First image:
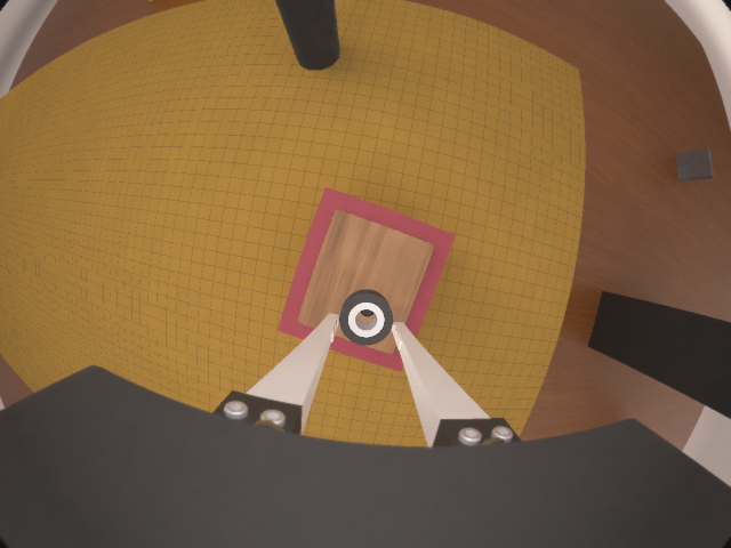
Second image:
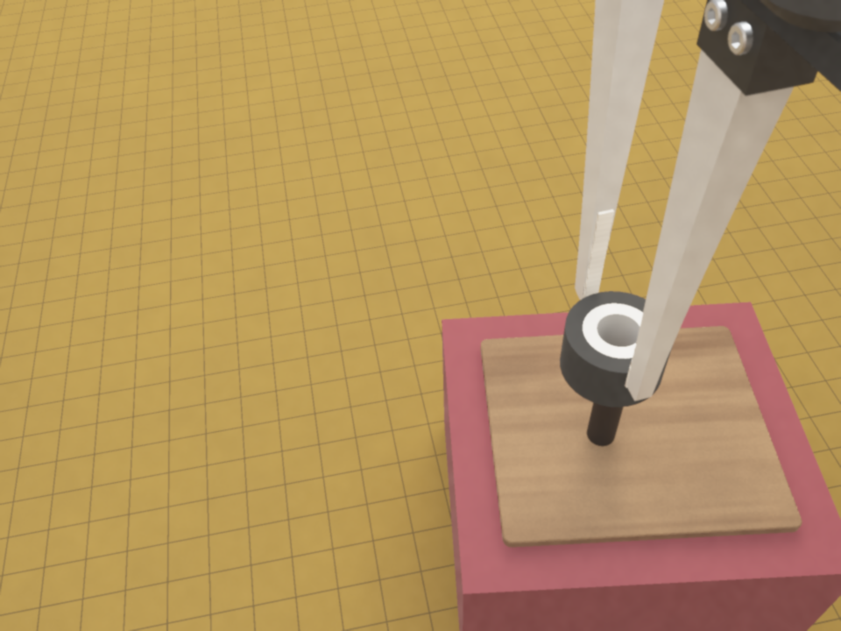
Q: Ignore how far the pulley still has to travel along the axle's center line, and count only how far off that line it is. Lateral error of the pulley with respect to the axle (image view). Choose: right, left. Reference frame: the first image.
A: Left
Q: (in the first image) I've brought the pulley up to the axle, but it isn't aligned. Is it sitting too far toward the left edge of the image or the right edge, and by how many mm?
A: The left edge, 1 mm
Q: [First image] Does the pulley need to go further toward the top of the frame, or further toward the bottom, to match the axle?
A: Further toward the top
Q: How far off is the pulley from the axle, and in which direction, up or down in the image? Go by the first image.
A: 2 mm down
